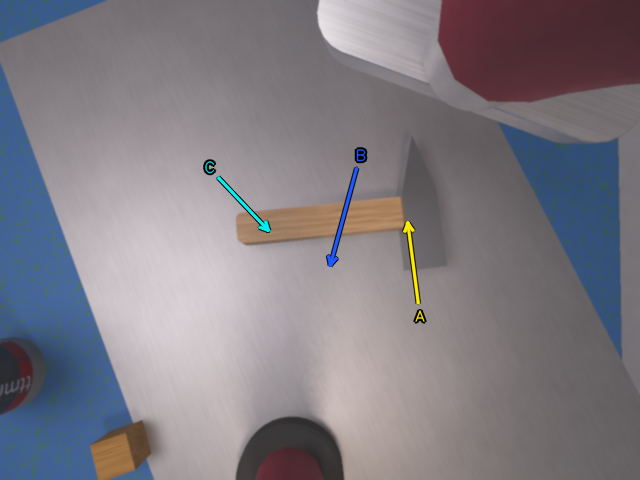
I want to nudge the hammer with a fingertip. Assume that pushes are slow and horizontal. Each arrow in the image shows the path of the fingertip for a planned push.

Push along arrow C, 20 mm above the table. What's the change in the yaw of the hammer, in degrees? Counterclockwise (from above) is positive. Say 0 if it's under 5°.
16
